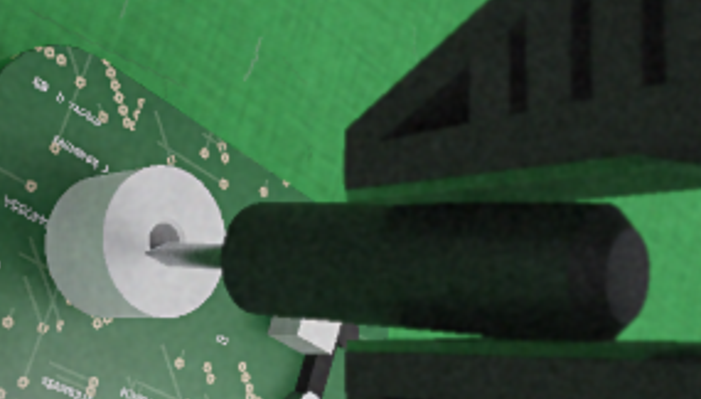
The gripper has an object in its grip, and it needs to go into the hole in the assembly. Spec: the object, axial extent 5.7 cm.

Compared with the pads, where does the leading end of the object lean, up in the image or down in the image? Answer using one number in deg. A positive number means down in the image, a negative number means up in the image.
-4
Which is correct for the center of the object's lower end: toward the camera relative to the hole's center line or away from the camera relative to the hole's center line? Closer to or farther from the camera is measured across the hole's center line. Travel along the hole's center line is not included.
toward
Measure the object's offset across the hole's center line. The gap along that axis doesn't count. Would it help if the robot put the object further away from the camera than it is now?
Yes
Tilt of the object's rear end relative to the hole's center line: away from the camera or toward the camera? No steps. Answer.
away
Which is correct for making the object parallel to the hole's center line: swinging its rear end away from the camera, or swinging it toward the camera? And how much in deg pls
toward, 4°
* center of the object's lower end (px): (146, 253)
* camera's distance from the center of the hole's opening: 12.6 cm
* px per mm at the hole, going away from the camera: 7.1
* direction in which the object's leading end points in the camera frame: [-0.71, -0.05, 0.70]
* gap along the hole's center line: 0.2 mm
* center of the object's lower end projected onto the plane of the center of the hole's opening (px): (145, 253)
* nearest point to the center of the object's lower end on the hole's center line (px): (167, 241)
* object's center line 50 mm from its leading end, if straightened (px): (522, 224)
